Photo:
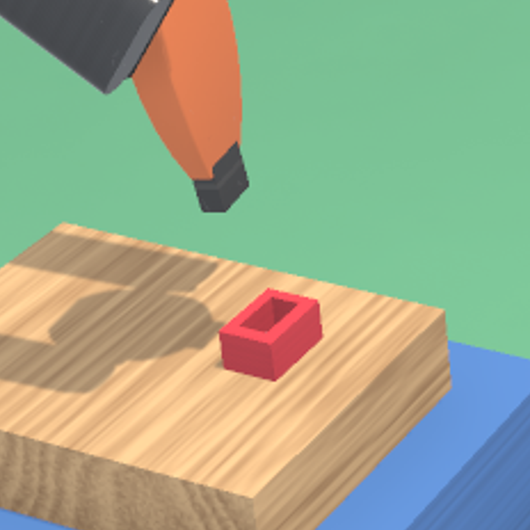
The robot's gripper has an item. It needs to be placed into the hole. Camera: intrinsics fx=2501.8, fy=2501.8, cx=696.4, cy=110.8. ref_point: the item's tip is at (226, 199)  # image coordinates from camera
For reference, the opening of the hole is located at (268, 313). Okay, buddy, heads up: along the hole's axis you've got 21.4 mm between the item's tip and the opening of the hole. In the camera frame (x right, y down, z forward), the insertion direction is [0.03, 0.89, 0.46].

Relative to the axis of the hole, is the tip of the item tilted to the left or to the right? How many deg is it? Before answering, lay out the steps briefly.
Tip at (226, 199)
30 mm back along its center line: (181, 44)
If it were straight, that would be at (205, 41)
The difference has a component of 23.6 px to the left
At about 6.14 px/mm, that's 23.6 / 6.14 = 3.8 mm
Its rear end leans asin(3.8 / 30) = 7° that way, so its tip points to the right
Answer: right, 7°
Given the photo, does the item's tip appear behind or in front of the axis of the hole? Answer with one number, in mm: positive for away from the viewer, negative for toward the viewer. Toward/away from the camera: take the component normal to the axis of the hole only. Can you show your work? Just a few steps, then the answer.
Tip at (226, 199), hole at (268, 313)
Gap along the axis ≈ 21.4 mm
Pushed straight in, it lands at (240, 305)
Its miss has a component of 12.0 px away from the viewer
Scale that way ≈ 2.94 px/mm
Offset = 12.0 / 2.94 = 4.1 mm
Answer: +4.1
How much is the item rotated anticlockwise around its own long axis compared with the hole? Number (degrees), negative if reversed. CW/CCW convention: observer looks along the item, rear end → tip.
+6
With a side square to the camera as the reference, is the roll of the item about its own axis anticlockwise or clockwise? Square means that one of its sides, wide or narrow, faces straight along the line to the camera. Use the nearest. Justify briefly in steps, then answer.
Across its tip, its midline runs from (215, 198) to (237, 199)
Square to the camera, that would run from (213, 202) to (238, 195)
So it's rolled about 36° clockwise
Answer: clockwise
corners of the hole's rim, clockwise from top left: (237, 325), (271, 295), (299, 302), (266, 332)
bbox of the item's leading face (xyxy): [203, 185, 248, 212]
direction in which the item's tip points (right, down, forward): [0.16, 0.87, 0.47]
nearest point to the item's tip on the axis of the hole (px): (255, 206)
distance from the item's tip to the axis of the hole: 6.2 mm
